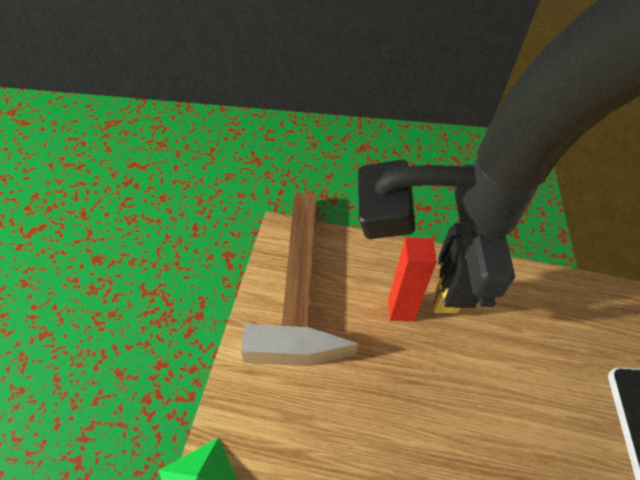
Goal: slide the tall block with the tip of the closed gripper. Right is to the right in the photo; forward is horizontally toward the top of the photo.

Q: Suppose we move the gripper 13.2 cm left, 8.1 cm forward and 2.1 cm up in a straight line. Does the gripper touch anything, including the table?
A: Yes
